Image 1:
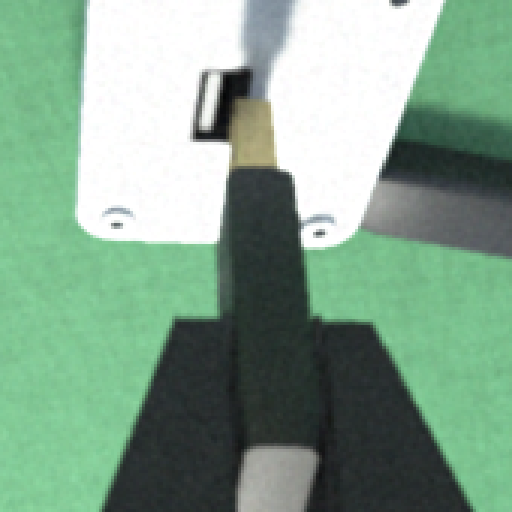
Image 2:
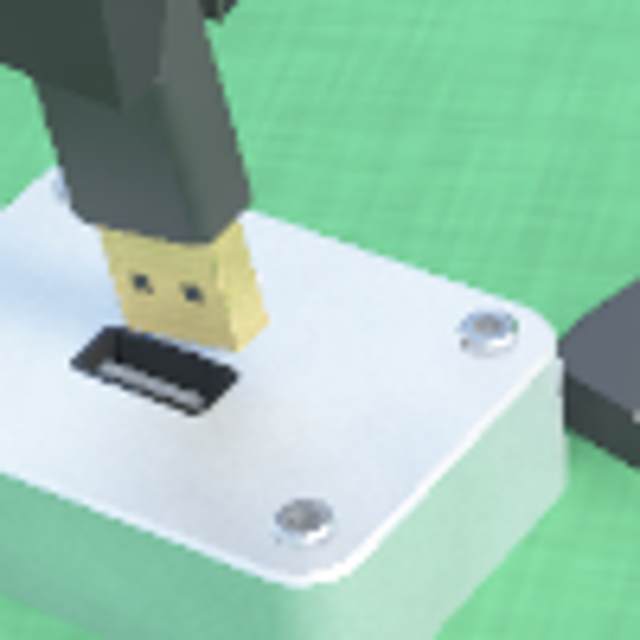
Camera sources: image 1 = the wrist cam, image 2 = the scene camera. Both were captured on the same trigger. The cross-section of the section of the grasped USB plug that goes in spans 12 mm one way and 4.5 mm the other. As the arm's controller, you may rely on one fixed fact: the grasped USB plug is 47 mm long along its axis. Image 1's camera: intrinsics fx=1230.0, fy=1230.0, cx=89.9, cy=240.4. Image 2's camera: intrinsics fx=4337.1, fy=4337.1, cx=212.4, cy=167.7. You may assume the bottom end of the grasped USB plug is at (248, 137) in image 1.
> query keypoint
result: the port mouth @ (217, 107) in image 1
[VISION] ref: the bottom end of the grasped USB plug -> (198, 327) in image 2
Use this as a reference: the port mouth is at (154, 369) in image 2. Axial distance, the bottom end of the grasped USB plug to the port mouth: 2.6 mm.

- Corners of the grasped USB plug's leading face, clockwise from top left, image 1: (234, 97), (274, 99), (261, 174), (224, 173)
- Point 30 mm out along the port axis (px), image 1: (228, 327)
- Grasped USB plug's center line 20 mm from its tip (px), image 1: (258, 264)
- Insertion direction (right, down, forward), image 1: [0.02, -0.82, 0.57]
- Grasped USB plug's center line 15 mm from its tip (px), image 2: (155, 180)
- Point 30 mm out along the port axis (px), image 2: (109, 77)
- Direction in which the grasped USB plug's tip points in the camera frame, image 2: [0.23, 0.81, 0.54]
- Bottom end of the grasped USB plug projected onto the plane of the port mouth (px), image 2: (201, 351)
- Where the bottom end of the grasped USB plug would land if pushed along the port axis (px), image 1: (247, 120)
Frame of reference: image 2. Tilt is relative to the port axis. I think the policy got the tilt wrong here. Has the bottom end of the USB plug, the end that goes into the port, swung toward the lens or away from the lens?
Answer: toward
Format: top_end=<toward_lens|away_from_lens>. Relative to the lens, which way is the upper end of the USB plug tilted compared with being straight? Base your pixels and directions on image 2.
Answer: top_end=away_from_lens
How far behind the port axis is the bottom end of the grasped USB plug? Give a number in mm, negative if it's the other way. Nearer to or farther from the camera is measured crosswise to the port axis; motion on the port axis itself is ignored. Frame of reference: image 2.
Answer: 1.5
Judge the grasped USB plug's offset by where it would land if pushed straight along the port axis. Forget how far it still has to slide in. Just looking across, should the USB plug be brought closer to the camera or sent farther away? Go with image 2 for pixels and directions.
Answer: closer
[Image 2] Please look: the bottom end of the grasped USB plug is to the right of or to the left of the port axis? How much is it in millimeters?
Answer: Right, 4.1 mm
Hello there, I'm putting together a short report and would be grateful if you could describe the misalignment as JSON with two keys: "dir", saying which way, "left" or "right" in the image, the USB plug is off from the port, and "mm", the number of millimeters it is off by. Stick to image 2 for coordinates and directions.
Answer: {"dir": "right", "mm": 4.1}
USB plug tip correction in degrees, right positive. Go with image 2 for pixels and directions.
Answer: -6
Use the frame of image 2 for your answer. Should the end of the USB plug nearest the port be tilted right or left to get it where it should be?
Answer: left
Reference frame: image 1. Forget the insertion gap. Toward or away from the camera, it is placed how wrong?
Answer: Too far away from the camera
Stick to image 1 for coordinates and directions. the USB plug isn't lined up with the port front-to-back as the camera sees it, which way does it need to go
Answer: forward, toward the camera
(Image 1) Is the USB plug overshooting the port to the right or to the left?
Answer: right
